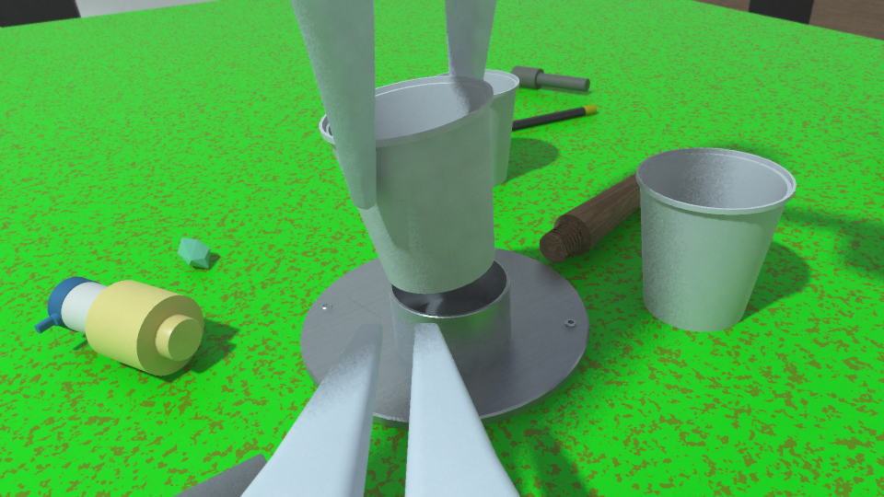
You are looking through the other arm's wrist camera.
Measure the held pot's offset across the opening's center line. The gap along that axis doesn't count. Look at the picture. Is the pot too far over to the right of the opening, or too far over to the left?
left
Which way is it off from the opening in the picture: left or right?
Left
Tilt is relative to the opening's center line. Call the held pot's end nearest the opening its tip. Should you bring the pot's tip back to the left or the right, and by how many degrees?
The left, 6.9°
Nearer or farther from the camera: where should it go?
farther
